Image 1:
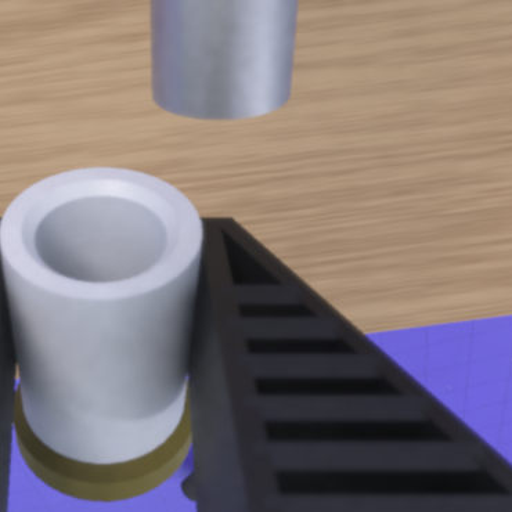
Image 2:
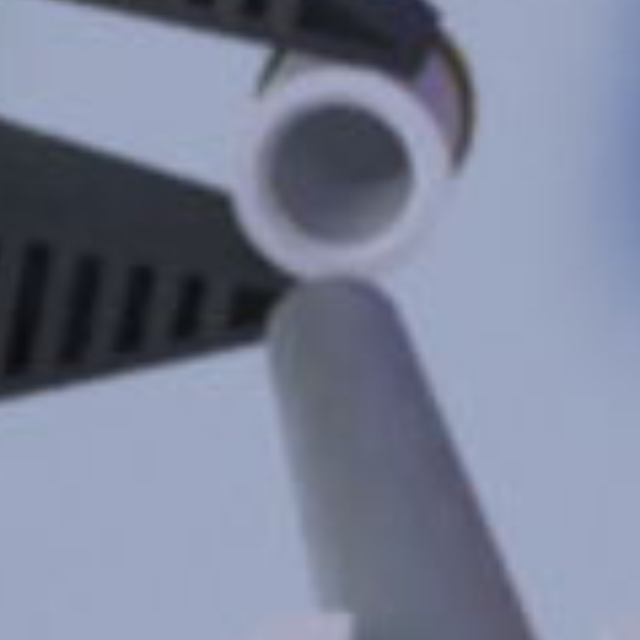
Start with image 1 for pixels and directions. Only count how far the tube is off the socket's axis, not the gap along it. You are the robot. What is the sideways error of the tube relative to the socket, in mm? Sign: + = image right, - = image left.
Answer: +11 mm

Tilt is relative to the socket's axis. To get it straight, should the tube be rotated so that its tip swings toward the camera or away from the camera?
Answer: Away from the camera

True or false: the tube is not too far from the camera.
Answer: False

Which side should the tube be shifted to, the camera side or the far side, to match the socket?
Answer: The camera side, 4 mm.

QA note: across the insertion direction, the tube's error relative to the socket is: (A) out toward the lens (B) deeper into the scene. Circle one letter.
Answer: B

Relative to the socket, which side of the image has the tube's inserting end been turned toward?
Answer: Right

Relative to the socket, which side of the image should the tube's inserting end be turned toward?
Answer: Left
